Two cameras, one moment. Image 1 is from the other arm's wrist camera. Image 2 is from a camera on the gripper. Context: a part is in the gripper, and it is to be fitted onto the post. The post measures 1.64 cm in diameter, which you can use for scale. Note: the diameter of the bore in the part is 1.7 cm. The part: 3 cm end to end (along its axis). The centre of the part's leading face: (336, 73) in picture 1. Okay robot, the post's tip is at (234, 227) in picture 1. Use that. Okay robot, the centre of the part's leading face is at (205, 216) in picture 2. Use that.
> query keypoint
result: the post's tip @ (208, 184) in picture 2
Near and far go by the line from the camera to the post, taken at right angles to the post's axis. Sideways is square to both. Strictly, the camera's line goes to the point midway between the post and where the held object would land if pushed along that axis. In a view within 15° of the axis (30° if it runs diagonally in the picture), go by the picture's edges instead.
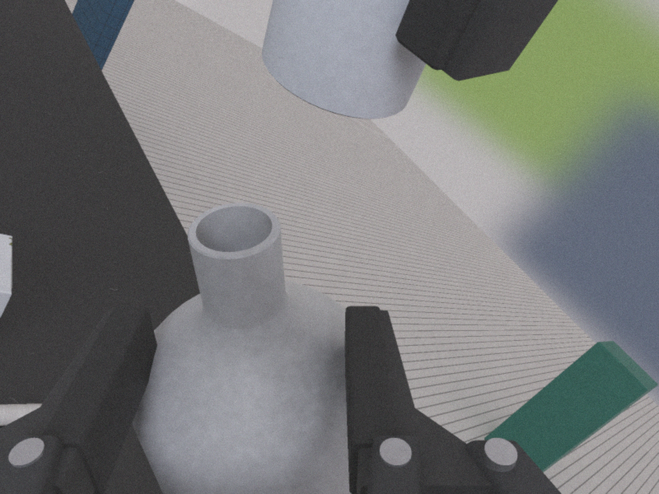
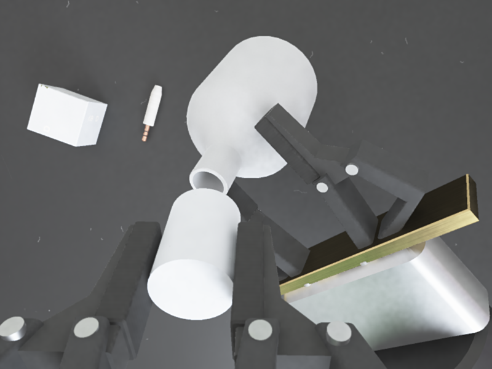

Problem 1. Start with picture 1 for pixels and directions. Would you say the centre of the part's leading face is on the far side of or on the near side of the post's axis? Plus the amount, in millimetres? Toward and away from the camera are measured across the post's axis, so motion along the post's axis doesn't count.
near side, 2.5 mm
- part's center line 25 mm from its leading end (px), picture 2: (194, 276)
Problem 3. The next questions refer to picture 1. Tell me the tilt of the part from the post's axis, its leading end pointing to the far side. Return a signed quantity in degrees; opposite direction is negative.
9.1
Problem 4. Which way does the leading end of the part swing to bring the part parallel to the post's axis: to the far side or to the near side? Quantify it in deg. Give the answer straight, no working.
near side, 9.1°
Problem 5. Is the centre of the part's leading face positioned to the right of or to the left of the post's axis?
right
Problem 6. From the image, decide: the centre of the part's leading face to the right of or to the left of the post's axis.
right
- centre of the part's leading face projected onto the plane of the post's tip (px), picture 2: (235, 163)
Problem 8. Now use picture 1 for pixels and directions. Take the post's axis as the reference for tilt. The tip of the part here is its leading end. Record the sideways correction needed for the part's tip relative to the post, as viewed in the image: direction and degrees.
Right, 16.3°
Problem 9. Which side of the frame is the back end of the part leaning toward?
Right
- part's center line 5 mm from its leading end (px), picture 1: (348, 40)
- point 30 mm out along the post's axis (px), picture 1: (208, 56)
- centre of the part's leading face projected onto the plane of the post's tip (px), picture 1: (335, 229)
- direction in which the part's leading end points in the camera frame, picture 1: [-0.30, 0.66, 0.69]
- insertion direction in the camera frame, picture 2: [0.31, -0.63, 0.71]
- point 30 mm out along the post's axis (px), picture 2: (174, 240)
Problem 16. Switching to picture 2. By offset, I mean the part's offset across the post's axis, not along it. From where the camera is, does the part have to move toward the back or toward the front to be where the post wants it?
back
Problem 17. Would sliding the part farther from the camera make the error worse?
No
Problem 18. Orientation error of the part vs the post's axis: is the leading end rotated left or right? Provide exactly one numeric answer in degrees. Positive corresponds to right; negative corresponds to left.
-10.9
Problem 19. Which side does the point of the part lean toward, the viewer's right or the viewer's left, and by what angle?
The viewer's left, 10.9°
